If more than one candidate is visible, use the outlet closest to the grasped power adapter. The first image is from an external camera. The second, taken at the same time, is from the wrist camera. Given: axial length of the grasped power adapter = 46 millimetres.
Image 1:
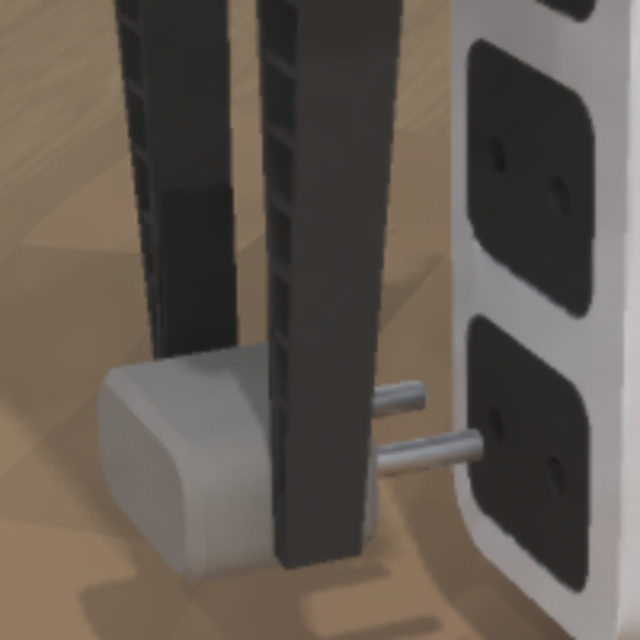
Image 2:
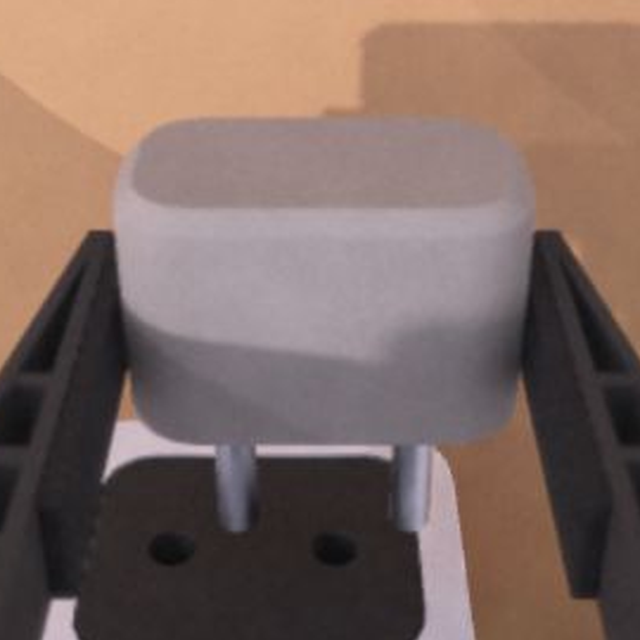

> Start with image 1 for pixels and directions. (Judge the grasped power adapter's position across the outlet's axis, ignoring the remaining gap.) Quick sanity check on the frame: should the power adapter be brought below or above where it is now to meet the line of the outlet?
Below
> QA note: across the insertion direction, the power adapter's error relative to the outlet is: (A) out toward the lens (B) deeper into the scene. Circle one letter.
B
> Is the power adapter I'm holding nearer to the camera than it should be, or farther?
It's farther than it should be.
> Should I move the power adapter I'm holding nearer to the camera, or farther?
I should move it nearer.
